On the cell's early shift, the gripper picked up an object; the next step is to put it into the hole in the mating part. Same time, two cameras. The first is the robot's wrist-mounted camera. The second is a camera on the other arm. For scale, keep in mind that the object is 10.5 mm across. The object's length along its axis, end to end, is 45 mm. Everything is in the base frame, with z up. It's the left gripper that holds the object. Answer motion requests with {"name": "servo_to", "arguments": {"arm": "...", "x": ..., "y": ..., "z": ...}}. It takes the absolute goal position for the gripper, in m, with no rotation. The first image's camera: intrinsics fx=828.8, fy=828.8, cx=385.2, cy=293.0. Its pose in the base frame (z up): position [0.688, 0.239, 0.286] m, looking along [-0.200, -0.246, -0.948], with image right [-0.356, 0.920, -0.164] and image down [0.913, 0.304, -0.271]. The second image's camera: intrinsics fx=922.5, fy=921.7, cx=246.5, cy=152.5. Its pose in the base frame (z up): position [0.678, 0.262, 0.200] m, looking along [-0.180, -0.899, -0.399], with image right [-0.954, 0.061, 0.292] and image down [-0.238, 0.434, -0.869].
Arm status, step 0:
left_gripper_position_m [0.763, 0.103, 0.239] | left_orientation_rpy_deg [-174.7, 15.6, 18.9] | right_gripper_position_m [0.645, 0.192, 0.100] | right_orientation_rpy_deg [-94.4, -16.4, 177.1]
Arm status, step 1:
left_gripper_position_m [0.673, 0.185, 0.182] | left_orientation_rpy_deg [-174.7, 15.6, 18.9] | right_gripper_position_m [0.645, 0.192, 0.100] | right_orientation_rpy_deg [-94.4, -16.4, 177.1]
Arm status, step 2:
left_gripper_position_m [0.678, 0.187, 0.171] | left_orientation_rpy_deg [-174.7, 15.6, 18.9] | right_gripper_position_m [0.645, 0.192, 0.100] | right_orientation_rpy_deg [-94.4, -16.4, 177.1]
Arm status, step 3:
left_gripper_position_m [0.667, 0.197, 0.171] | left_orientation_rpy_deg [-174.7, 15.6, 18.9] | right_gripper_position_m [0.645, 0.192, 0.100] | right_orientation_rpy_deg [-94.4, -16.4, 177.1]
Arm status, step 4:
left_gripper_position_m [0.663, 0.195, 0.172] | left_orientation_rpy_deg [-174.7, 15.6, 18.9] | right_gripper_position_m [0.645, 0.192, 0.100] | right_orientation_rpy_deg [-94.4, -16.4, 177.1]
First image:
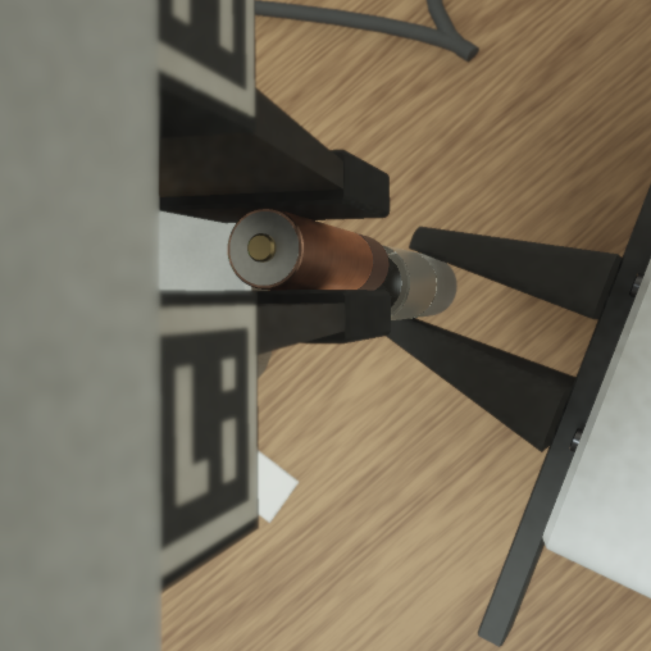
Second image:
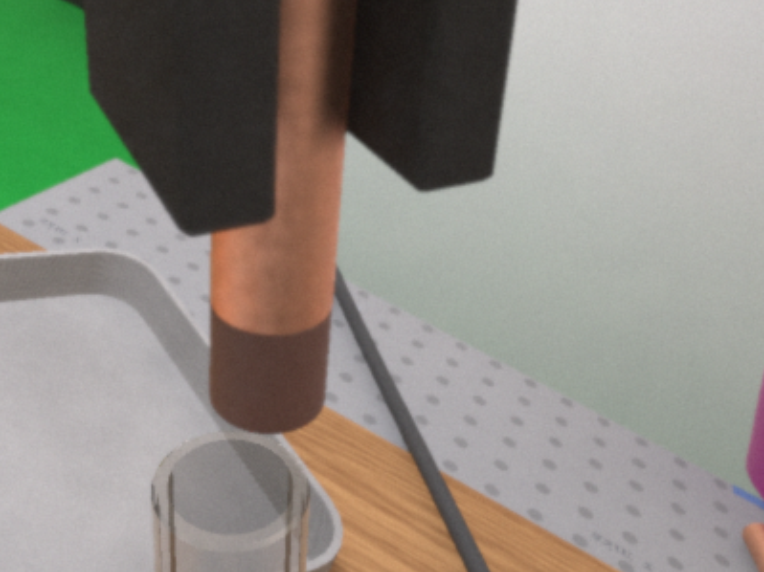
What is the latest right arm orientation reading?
[-94.4, -16.4, 177.1]
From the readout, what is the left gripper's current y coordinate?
0.195
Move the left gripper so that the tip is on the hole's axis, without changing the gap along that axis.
{"name": "servo_to", "arguments": {"arm": "left", "x": 0.666, "y": 0.195, "z": 0.171}}
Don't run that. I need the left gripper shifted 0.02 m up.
{"name": "servo_to", "arguments": {"arm": "left", "x": 0.663, "y": 0.195, "z": 0.192}}
